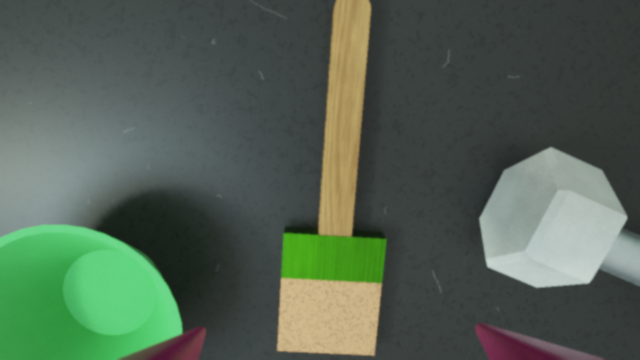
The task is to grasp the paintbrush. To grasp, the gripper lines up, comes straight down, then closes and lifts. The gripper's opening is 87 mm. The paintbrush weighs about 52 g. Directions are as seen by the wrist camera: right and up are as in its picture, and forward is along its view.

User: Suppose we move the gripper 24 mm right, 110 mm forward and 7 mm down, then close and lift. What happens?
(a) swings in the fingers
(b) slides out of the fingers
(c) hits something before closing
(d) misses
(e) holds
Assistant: c
